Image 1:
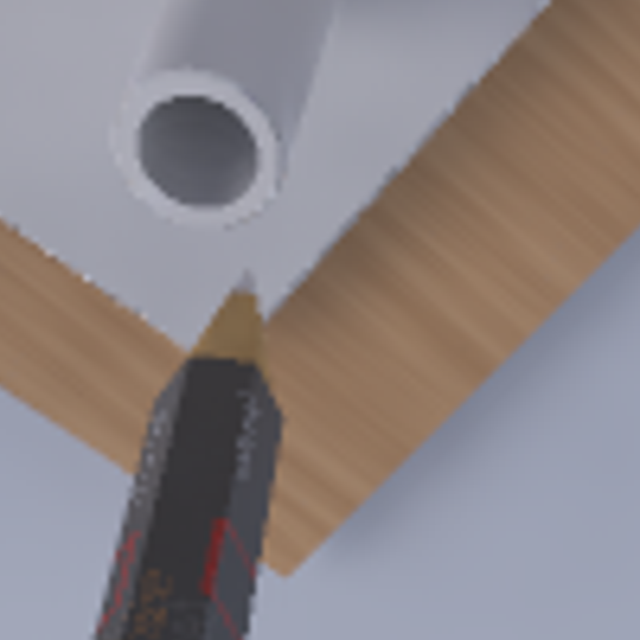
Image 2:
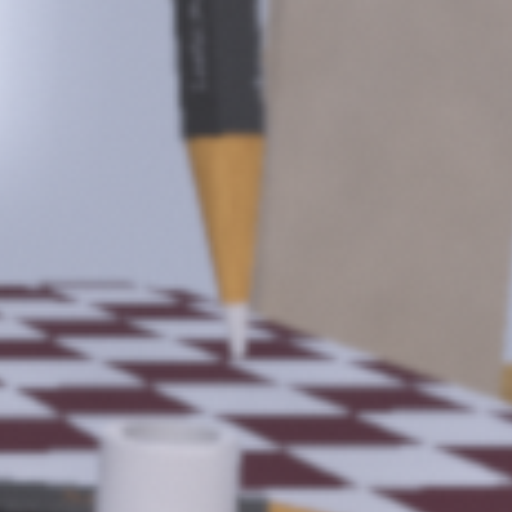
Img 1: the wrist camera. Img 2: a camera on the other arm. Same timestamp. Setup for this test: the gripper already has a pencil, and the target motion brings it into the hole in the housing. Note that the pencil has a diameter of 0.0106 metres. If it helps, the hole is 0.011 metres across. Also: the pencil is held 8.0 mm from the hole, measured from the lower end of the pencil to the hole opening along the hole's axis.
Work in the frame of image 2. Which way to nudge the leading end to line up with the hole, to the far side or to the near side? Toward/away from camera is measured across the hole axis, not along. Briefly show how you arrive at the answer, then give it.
Image 2: leading end at (238, 358), hole at (171, 433)
Image 1: leading end at (248, 275), hole at (197, 153)
Let g be the gap along the axis, d the offset away from image 2's camera, and s the offset to the right in image 2
s ≈ 6.8 mm
In image 2 it looks 8.9 mm out along the axis: 0.98 g + 0.19 d = 8.9
In image 1 it looks 7.7 mm across the axis (right is positive): 0.93 d + 0.37 s = 7.7
Solving: g = 8.0 mm, d = 5.6 mm
So: near side

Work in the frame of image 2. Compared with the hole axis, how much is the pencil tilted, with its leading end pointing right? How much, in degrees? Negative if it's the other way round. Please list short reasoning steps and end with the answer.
Leading end at (238, 358)
30 mm back along its center line: (221, 88)
If it were straight, that would be at (258, 88)
The difference has a component of 36.6 px left
At about 9.08 px/mm, that's 36.6 / 9.08 = 4.0 mm
Its back end leans asin(4.0 / 30) = 8° that way, so its leading end points right
So: 8

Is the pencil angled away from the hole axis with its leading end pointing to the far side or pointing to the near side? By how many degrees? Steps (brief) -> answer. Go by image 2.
If it were straight, the pencil would be seen about 81° from end-on
It's seen about 86° from end-on
Its back end leans 86 - 81 = 5° to the far side, so its leading end points to the near side
So: 5° to the near side

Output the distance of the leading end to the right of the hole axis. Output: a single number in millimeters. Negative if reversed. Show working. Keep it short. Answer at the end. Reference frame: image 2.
Leading end at (238, 358), hole at (171, 433)
Gap along the axis ≈ 8.0 mm
Pushed straight in, it lands at (232, 428)
Its miss has a component of 61.3 px right
Scale that way ≈ 8.98 px/mm
Offset = 61.3 / 8.98 = 6.8 mm
So: 6.8
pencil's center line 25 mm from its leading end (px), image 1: (218, 412)
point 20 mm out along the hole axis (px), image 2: (183, 252)
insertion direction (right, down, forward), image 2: [-0.07, 0.98, 0.17]
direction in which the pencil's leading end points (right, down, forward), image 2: [0.06, 1.00, 0.08]
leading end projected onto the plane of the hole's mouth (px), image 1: (263, 226)

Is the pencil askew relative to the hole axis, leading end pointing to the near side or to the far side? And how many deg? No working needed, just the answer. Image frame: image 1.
9° to the far side

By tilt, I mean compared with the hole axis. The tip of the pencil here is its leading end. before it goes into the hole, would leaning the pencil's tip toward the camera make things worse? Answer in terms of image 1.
no
